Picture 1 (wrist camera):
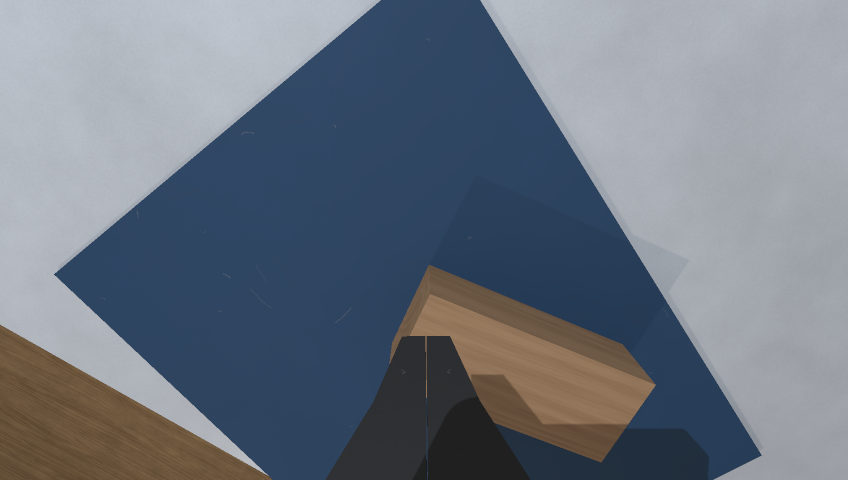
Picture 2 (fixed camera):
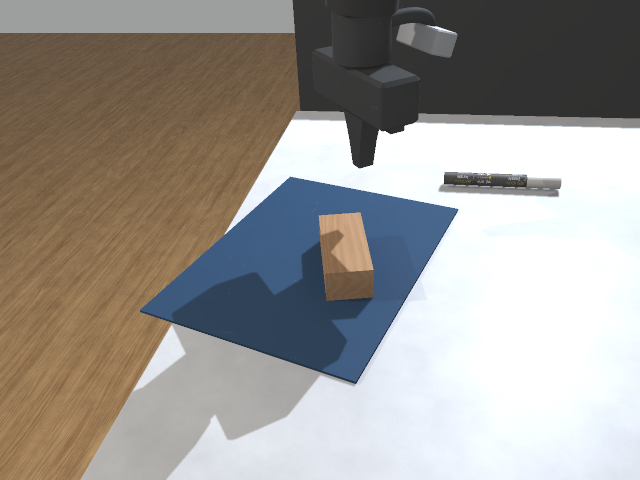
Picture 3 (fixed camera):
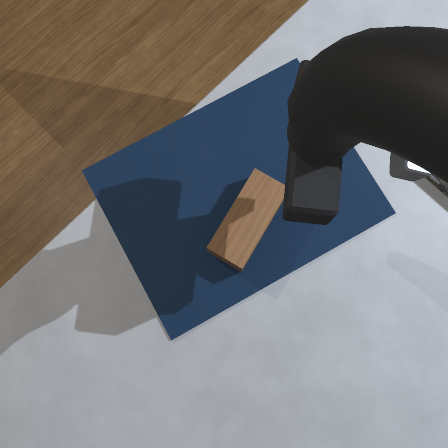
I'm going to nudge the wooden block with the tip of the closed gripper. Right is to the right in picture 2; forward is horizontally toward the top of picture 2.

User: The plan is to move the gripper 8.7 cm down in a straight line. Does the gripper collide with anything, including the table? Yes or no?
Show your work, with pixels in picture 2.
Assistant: Path of the gripper's tip: (362, 165) to (363, 235)
Height above the table: 8.8 cm to 0.0 cm
After 5.6 cm, a finger hits the wooden block at (360, 214).
Answer: Yes
